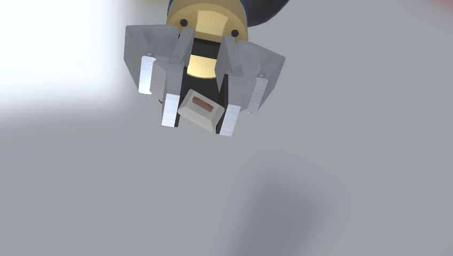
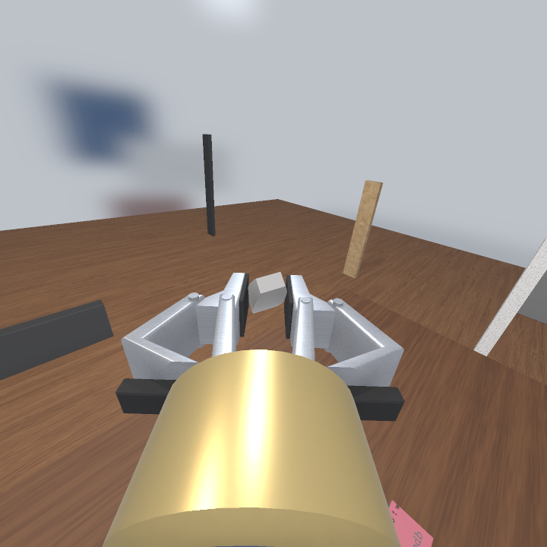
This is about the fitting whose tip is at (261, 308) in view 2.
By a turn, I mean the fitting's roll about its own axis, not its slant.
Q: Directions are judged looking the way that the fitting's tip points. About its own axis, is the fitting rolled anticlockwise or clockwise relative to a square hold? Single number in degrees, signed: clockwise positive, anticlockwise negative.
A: -20
